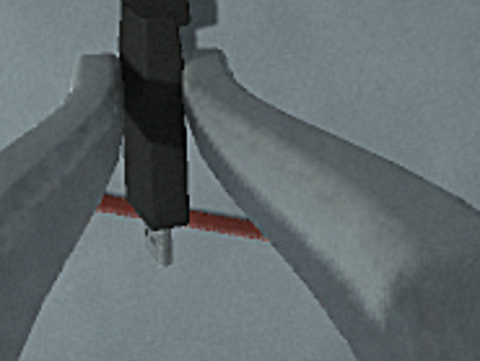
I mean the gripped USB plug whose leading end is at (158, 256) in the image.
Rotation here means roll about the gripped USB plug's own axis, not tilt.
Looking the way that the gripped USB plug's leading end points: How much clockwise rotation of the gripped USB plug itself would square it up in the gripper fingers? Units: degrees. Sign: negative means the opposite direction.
14
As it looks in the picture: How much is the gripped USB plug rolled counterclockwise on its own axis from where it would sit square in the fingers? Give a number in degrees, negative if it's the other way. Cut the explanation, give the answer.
14
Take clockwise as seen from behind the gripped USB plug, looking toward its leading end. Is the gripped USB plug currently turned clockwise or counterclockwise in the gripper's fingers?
counterclockwise
